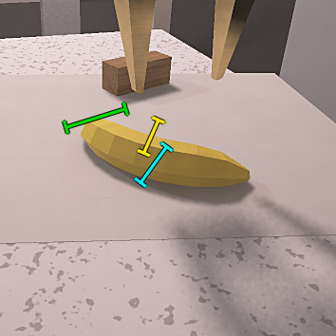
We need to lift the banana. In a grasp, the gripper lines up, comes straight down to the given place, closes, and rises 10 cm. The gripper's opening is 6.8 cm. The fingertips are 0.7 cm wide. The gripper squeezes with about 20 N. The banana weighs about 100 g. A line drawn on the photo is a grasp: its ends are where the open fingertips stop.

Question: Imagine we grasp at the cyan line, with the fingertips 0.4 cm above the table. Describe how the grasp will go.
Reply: It's held firmly, and lifts cleanly.
